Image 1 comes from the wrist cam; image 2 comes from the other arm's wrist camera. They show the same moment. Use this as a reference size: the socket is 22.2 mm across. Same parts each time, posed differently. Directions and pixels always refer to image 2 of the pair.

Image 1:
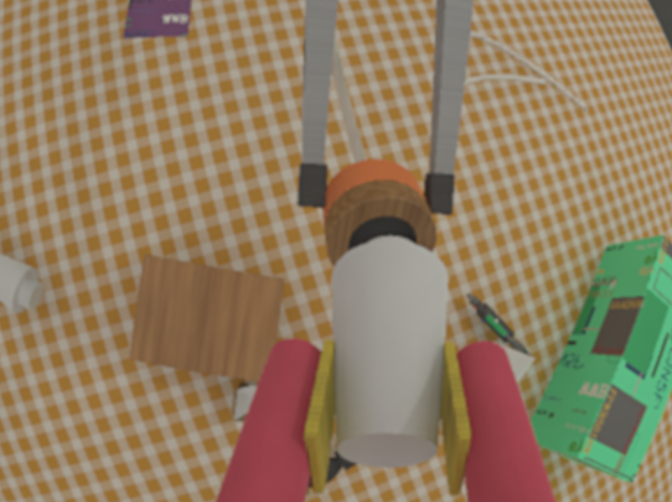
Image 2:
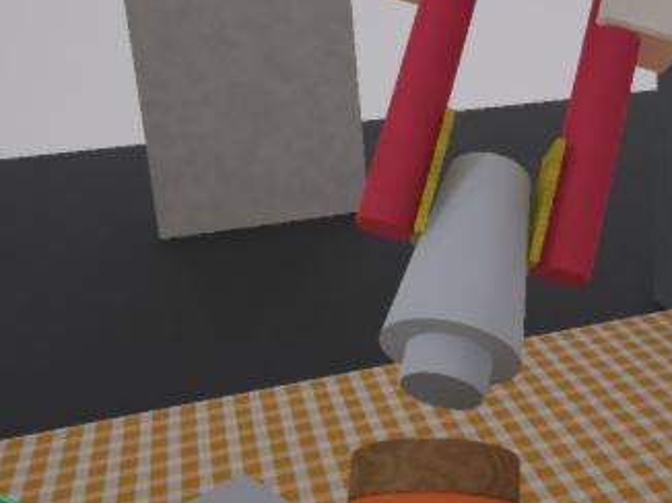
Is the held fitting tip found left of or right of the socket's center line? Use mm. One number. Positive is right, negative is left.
0.6
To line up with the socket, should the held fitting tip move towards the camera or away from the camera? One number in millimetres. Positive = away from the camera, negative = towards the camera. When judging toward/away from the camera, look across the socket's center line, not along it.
4.7
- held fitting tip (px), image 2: (441, 391)
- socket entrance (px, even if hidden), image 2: (436, 457)
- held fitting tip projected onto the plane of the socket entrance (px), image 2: (439, 452)
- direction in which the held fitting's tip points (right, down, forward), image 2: [-0.18, 0.79, -0.58]

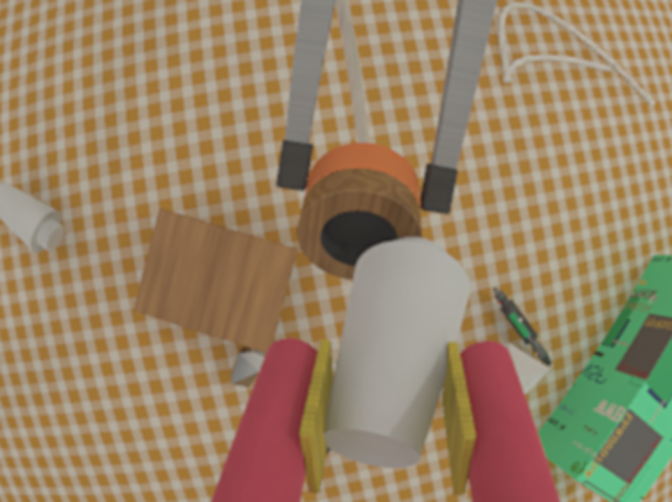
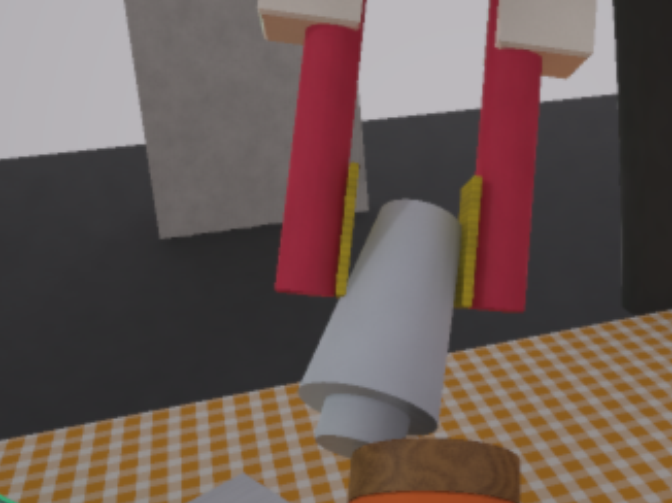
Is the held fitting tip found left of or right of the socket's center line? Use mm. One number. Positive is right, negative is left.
-17.1
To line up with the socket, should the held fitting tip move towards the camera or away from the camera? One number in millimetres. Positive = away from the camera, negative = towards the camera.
-4.5
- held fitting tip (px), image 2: (356, 450)
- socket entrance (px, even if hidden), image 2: (436, 457)
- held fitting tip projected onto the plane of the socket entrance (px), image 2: (355, 459)
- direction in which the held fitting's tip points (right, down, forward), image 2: [-0.21, 0.83, -0.52]
